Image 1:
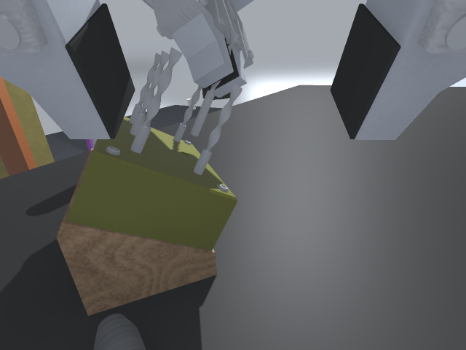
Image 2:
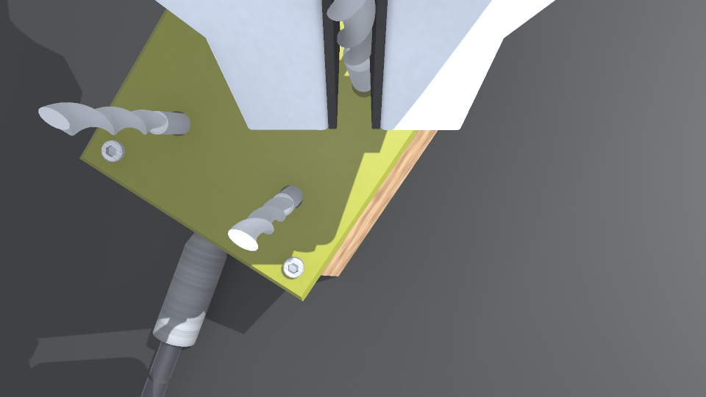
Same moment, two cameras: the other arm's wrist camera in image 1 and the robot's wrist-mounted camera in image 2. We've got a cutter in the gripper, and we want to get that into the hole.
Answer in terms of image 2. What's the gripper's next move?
It's lined up and straight, so slide it straight in.
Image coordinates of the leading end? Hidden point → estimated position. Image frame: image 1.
[193, 135]
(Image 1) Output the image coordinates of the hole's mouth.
[185, 153]
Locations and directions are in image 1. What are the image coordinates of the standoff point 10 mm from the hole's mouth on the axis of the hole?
[193, 136]
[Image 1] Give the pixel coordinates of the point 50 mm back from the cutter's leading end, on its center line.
[234, 36]
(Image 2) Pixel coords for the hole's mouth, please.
[364, 84]
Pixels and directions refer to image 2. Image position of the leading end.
[363, 80]
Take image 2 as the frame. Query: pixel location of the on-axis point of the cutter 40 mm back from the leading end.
[352, 18]
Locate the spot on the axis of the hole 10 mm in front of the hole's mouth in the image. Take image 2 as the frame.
[364, 78]
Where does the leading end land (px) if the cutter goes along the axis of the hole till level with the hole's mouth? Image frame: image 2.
[363, 85]
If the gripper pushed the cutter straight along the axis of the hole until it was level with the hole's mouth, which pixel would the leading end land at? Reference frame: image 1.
[185, 153]
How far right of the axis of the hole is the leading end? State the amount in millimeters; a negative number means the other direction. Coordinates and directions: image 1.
+0.1
